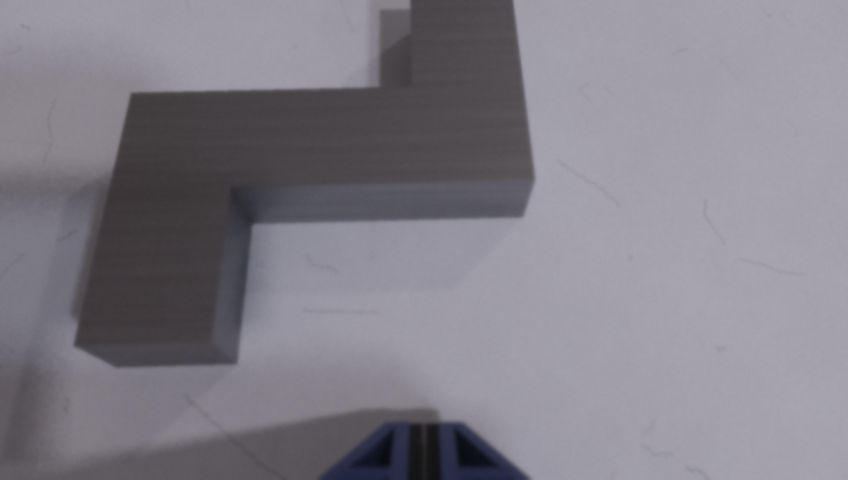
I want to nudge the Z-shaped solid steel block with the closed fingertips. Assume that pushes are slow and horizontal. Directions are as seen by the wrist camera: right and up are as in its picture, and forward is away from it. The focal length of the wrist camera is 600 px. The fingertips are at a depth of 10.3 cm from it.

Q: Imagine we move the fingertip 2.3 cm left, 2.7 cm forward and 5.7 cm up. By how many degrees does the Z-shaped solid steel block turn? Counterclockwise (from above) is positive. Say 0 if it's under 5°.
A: 0

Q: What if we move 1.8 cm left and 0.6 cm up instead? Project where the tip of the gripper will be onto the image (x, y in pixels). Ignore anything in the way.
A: (321, 406)

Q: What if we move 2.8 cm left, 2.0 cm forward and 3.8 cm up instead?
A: (287, 221)
